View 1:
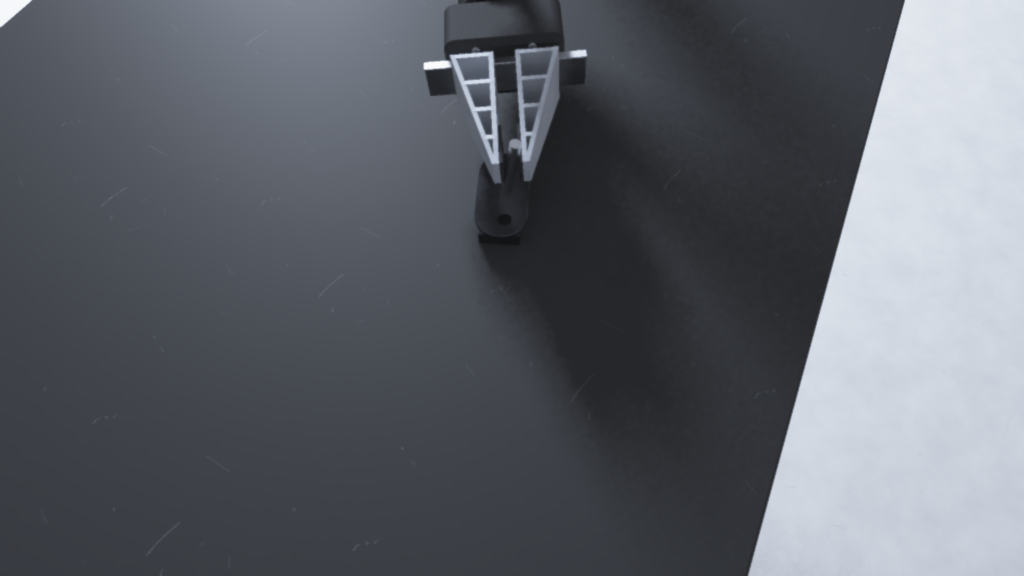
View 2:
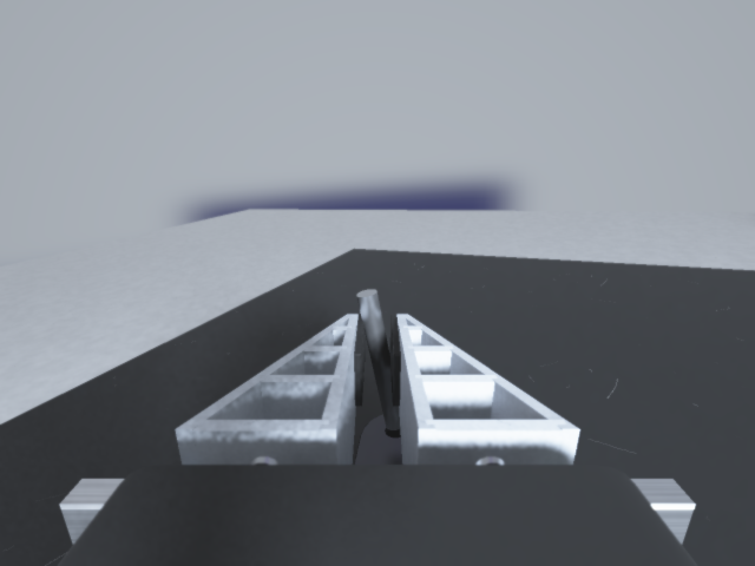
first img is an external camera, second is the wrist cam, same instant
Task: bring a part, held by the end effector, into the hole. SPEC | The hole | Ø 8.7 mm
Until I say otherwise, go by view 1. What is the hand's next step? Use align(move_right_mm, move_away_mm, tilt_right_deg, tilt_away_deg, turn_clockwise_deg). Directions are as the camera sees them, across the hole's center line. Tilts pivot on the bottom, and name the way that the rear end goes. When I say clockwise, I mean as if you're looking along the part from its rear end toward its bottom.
align(0.0, -7.1, -7, 0, 0)
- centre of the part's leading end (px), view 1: (504, 201)
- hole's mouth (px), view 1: (504, 219)
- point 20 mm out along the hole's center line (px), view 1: (504, 199)
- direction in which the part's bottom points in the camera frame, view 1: [-0.12, 0.51, 0.85]
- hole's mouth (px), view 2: (395, 430)
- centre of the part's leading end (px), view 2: (394, 424)
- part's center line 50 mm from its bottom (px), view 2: (368, 300)
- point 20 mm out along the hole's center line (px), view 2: (392, 386)
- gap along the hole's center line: 9 mm
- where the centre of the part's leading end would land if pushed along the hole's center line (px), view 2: (396, 443)
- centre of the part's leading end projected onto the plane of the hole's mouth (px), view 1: (504, 210)
